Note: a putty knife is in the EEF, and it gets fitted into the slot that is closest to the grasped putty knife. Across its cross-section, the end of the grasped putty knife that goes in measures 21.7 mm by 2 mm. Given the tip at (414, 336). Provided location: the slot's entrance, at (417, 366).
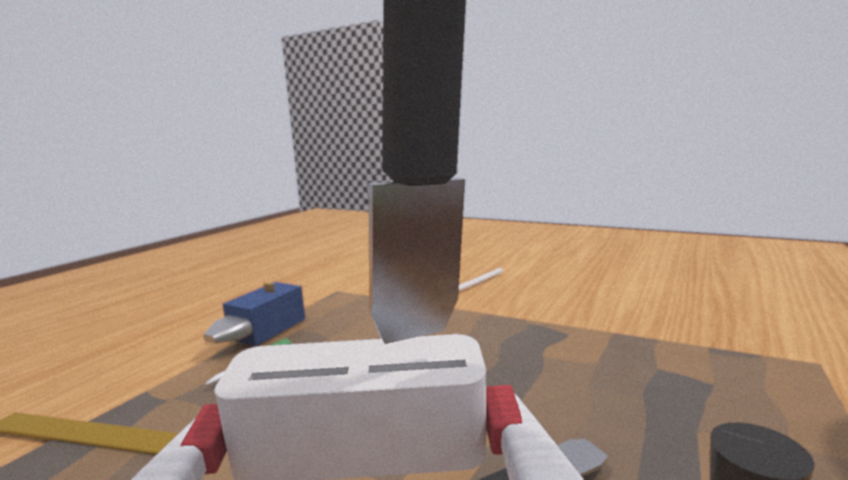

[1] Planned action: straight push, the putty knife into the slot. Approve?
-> No. Tilt the putty knife's tail end 5° to the left, pivoting on its tip. Roll it 26° clockwise, as seen from its tail end. Then push it straight in.
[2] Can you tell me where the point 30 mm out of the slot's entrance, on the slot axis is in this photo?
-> (410, 245)
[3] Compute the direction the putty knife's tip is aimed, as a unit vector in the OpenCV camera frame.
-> [-0.03, 0.95, 0.30]
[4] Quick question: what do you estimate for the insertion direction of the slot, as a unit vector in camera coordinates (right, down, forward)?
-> [0.05, 0.95, 0.30]
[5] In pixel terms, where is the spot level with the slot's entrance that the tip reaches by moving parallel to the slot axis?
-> (416, 365)
